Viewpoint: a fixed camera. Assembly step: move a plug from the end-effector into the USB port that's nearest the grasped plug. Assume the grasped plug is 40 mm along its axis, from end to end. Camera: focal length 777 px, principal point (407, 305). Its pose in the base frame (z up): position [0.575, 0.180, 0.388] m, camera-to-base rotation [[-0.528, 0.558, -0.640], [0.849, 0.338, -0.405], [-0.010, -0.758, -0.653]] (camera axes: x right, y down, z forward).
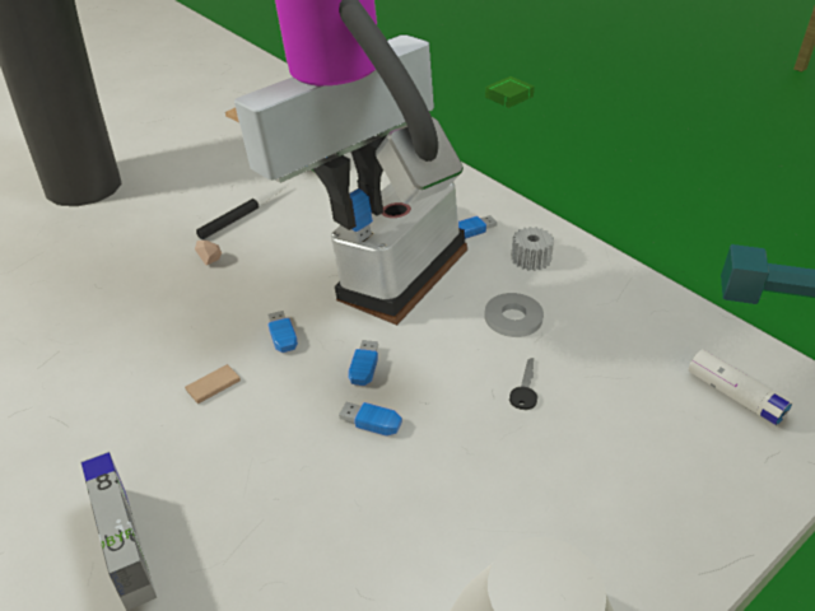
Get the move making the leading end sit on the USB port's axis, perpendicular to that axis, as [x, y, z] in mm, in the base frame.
[-3.0, 0.1, 0.0]
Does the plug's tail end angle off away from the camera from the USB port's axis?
No
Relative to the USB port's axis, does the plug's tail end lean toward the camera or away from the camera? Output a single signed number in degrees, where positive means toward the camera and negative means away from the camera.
7
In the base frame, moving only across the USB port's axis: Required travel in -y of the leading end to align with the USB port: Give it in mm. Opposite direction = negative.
0
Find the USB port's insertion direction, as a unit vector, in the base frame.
[0.00, 0.12, -0.99]
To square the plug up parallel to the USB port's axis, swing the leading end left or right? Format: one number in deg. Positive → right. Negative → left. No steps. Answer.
-1
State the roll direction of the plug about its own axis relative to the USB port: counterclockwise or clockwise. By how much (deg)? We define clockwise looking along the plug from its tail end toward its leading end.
Hard to tell from this view: probably between 34° clockwise and 1° counterclockwise. I'd look again from closer, or from another side.
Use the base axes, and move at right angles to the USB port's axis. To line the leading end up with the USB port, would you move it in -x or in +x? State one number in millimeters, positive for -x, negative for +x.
3
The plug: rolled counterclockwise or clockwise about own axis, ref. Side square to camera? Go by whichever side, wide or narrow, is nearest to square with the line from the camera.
Counterclockwise
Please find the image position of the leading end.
(363, 237)
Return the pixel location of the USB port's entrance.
(366, 236)
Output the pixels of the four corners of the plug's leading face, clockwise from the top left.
(355, 240), (368, 232), (371, 235), (359, 243)
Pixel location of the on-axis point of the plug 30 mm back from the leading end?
(356, 204)
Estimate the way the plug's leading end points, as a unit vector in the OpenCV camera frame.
[0.12, 0.71, 0.69]
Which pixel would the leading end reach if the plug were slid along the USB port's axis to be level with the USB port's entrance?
(363, 238)
